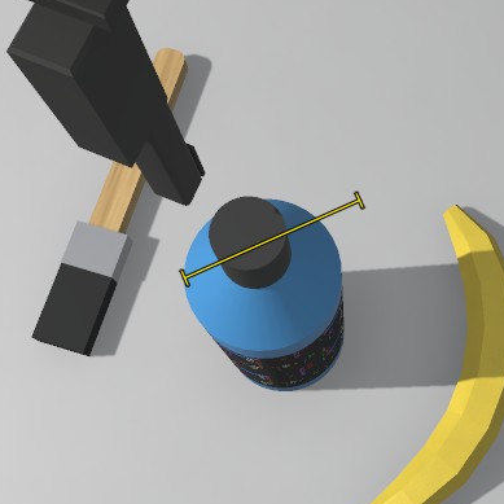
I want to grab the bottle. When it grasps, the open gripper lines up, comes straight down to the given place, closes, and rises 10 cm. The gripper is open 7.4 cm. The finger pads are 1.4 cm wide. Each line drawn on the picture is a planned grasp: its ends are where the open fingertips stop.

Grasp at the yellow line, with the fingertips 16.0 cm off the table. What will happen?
It's held firmly, and lifts cleanly.
